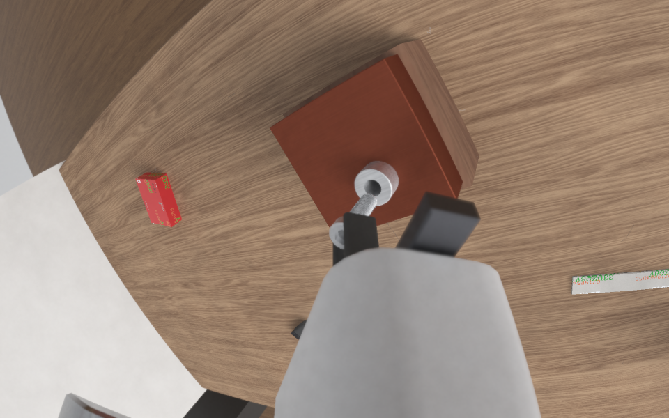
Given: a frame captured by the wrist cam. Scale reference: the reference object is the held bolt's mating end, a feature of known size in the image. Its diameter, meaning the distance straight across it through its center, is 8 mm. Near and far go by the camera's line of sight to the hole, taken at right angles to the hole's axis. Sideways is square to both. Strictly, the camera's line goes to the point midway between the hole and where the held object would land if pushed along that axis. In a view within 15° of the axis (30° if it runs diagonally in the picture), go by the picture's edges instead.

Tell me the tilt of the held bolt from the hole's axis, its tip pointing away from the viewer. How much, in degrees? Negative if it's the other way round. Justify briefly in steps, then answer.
Tip at [369, 200]
30 mm back along its center line: [345, 233]
If it were straight, that would be at [342, 234]
The difference has a component of 2.3 px toward the viewer
At about 1.89 px/mm, that's 2.3 / 1.89 = 1.2 mm
Its rear end leans asin(1.2 / 30) = 2° that way, so its tip points away from the viewer
=> 2

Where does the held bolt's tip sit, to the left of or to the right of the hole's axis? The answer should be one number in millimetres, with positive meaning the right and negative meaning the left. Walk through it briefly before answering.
Tip at [369, 200], hole at [372, 188]
Gap along the axis ≈ 10.8 mm
Pushed straight in, it lands at [376, 190]
Its miss has a component of 5.0 px to the right
Scale that way ≈ 2.05 px/mm
Offset = 5.0 / 2.05 = 2.4 mm
=> 2.4

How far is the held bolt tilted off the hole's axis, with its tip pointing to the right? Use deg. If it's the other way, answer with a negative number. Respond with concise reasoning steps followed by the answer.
Tip at [369, 200]
30 mm back along its center line: [345, 233]
If it were straight, that would be at [342, 234]
The difference has a component of 1.3 px to the right
At about 2.52 px/mm, that's 1.3 / 2.52 = 0.5 mm
Its rear end leans asin(0.5 / 30) = 1° that way, so its tip points to the left
=> -1

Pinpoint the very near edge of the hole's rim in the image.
[377, 181]

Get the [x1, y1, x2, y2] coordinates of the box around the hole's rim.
[364, 179, 381, 196]

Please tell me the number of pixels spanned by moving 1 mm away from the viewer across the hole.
1.7

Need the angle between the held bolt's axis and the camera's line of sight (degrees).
33°

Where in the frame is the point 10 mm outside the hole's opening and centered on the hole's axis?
[365, 197]

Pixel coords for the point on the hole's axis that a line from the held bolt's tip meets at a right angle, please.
[364, 197]
